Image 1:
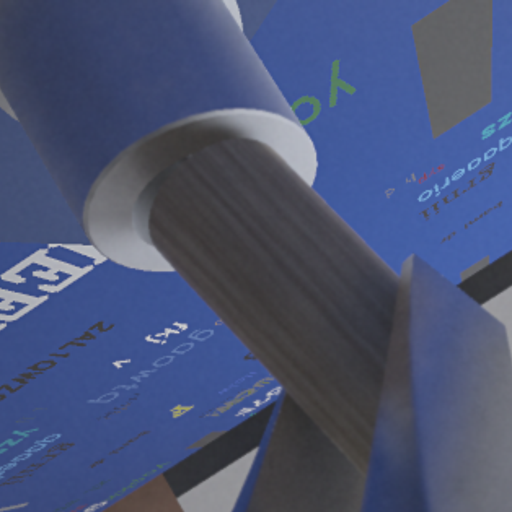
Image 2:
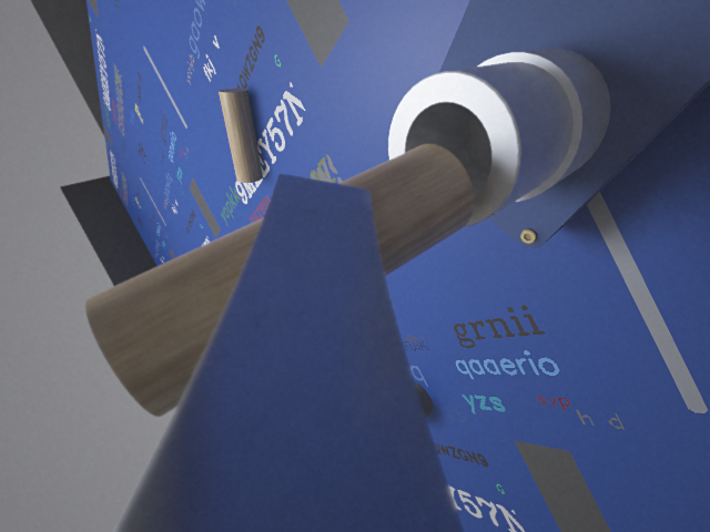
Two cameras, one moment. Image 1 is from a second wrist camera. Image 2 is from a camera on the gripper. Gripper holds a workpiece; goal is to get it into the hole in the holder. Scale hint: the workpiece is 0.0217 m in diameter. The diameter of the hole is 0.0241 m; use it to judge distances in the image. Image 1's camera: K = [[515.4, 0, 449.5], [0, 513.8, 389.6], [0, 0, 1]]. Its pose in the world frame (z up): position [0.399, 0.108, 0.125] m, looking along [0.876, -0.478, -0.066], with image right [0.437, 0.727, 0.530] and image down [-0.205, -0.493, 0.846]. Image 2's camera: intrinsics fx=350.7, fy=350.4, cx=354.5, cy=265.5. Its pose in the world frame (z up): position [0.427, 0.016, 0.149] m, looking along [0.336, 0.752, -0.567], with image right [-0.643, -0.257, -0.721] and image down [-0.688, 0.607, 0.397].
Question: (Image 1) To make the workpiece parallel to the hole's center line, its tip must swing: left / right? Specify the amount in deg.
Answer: right, 11.1°

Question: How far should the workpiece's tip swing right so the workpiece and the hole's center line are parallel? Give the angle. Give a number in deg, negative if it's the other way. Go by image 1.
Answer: 11.1

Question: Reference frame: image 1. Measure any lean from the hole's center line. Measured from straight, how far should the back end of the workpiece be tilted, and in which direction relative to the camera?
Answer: 4.6°, away from the camera

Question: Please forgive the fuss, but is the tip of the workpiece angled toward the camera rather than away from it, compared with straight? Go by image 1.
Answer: No

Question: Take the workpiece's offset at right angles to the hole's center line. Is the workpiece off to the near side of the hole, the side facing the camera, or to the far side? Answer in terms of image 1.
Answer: near

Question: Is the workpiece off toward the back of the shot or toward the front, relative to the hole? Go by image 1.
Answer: Toward the front
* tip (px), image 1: (222, 206)
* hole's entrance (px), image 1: (214, 203)
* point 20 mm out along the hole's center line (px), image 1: (280, 311)
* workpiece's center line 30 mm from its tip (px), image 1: (364, 355)
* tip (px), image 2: (436, 190)
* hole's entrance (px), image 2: (443, 156)
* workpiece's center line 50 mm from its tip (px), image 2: (240, 295)
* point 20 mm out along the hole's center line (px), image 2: (387, 178)
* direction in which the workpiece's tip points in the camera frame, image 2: [0.80, -0.47, 0.38]
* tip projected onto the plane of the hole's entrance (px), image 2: (448, 184)
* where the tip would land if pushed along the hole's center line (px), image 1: (205, 177)
